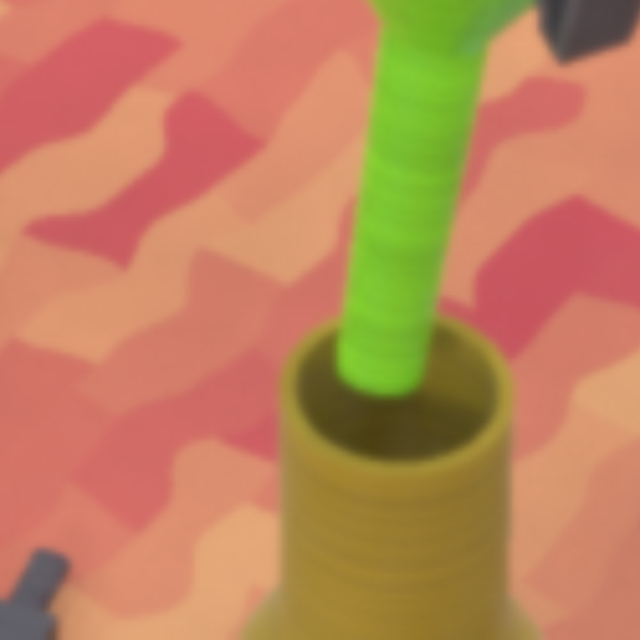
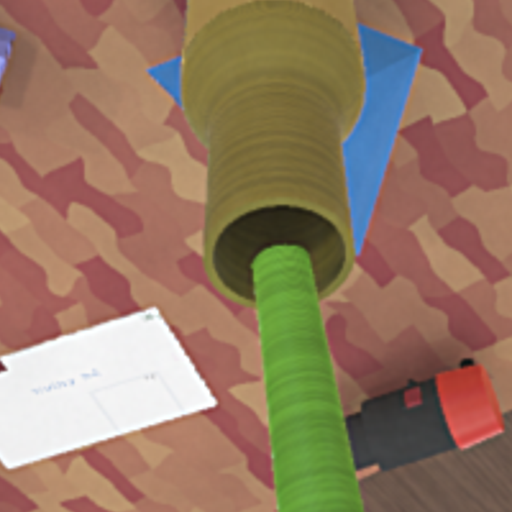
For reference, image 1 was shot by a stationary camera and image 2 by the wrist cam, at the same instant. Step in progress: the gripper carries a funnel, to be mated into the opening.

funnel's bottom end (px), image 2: [281, 262]
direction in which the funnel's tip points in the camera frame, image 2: [-0.17, -0.64, 0.75]
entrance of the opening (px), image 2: [279, 256]
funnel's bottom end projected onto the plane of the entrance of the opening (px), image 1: [379, 392]
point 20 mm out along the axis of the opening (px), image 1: [399, 228]
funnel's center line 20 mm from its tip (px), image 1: [410, 186]
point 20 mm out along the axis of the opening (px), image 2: [283, 370]
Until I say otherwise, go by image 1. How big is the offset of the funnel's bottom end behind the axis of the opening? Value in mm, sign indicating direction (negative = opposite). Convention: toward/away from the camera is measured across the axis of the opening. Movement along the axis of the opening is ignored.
0
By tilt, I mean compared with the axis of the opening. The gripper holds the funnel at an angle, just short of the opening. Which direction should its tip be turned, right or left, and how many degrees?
Right, 7 degrees
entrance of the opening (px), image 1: [397, 389]
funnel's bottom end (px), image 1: [379, 368]
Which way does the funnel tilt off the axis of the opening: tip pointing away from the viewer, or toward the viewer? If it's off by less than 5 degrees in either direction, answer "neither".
toward
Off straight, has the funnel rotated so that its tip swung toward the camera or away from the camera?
Toward the camera
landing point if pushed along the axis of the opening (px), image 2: [280, 247]
